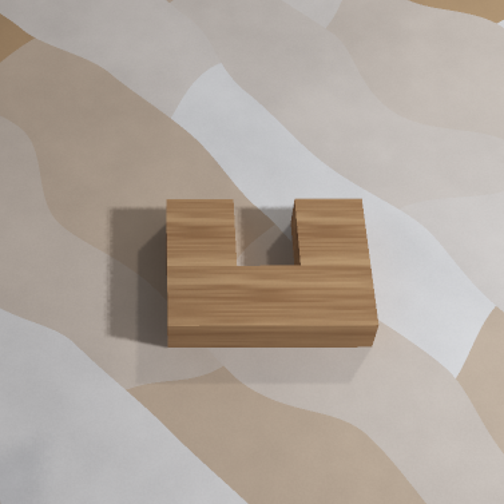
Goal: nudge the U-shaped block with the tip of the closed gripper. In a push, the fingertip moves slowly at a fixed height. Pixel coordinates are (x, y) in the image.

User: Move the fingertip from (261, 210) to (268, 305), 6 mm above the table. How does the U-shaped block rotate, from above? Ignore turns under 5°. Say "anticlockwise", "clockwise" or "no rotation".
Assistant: no rotation
